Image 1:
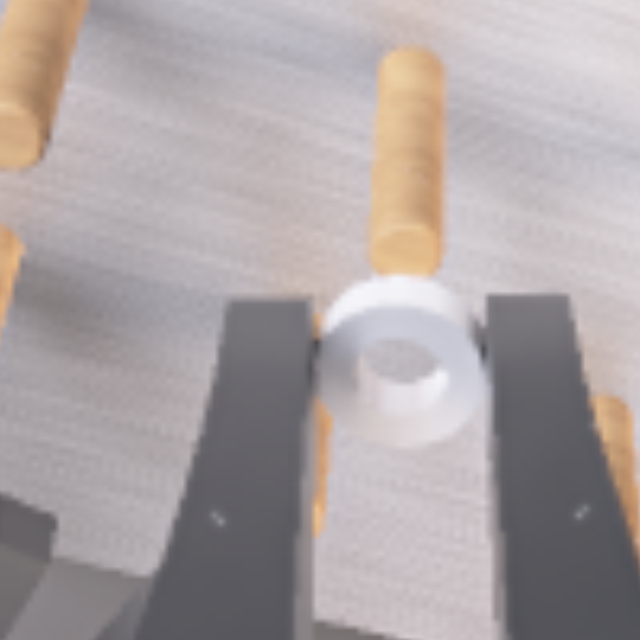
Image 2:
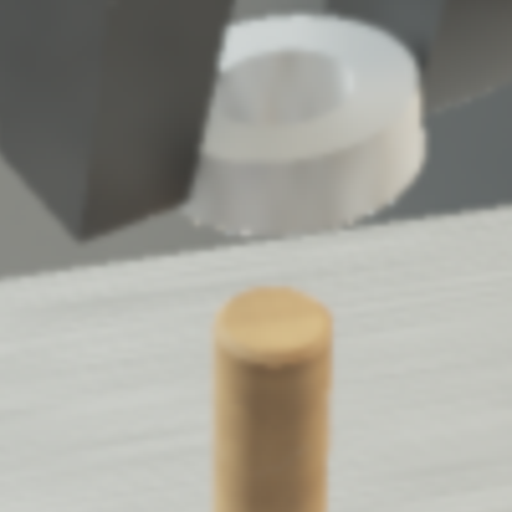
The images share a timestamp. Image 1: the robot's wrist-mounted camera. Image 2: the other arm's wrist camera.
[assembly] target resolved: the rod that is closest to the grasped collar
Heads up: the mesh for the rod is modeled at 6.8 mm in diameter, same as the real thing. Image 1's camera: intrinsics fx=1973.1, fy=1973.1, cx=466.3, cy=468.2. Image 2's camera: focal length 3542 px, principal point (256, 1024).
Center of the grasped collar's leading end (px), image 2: (289, 164)
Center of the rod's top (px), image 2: (274, 318)
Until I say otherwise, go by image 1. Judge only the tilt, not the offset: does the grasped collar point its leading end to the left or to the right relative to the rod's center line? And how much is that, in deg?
3° right
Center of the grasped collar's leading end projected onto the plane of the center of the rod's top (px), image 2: (285, 328)
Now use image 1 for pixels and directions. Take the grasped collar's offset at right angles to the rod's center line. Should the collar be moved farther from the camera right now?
No
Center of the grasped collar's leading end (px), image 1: (402, 346)
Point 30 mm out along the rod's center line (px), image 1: (395, 493)
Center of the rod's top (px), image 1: (405, 256)
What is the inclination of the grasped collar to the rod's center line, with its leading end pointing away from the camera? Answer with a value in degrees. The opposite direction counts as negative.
7
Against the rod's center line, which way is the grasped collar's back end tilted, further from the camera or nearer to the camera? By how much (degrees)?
7° nearer
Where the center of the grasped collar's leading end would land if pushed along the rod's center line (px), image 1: (405, 266)
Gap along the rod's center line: 11.1 mm
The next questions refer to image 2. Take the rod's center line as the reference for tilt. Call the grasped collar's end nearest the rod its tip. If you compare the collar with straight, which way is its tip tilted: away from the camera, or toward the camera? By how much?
Toward the camera, 5 degrees
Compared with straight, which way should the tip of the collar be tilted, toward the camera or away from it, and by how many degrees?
Away from the camera, 5°
